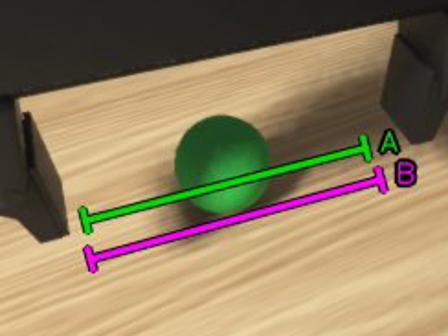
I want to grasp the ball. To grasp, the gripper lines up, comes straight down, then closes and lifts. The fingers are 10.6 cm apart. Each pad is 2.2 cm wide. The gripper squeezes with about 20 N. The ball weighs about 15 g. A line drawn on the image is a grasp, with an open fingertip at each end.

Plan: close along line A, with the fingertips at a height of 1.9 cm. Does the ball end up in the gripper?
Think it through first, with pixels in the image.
Open fingertips: [85, 220] and [365, 148]
Way in: clear.
The fingers overlap it by 1.7 cm from their tips.
Width at the pads: 3.5 cm
Once gripped, the pads press on it about 10° from head-on.
Weight: about 15 g
Center of mass: [223, 164], 0.9 cm horizontally from the middle of where it's gripped
The pads can hold that.
Answer: Yes
